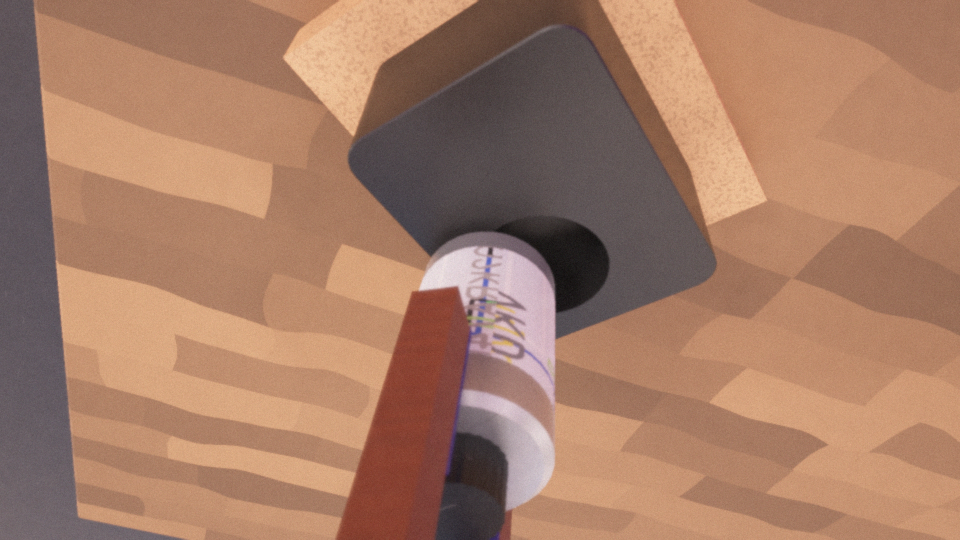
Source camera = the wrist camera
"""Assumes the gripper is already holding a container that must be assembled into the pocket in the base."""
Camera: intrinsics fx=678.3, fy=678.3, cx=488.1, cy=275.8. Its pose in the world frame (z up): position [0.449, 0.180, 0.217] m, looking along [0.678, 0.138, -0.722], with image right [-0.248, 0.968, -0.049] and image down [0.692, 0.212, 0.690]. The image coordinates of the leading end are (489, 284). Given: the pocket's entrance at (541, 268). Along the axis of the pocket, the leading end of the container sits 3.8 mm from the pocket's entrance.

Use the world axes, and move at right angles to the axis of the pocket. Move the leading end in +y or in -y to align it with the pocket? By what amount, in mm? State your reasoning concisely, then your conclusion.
Move right ≈ 14.3 mm, along [-0.25, 0.97, 0.00]
Move away from the camera ≈ -3.3 mm, along [0.97, 0.25, 0.00]
y: 14.3 × 0.97 + -3.3 × 0.25 = 13.0 mm
Answer: +y, 13.0 mm
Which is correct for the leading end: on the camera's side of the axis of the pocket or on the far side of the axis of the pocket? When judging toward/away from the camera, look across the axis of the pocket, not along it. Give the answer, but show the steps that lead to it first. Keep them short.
Leading end at (489, 284), pocket at (541, 268)
Gap along the axis ≈ 3.8 mm
Pushed straight in, it lands at (489, 275)
Its miss has a component of 8.6 px away from the camera
Scale that way ≈ 2.63 px/mm
Offset = 8.6 / 2.63 = 3.3 mm
Answer: Far side
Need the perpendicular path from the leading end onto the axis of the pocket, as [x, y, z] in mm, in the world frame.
[-6.8, 13.0, 0.0]
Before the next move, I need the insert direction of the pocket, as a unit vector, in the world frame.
[0.00, 0.00, -1.00]
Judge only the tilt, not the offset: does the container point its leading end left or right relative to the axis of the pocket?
Right
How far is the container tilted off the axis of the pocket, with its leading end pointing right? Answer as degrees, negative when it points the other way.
2
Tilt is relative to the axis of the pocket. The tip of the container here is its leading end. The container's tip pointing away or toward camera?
away
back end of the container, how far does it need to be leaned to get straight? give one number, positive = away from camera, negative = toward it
+10°
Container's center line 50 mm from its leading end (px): (470, 416)
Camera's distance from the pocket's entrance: 18.7 cm
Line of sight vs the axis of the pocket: 43 degrees
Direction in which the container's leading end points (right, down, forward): [0.08, -0.55, 0.83]
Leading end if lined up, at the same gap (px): (541, 277)
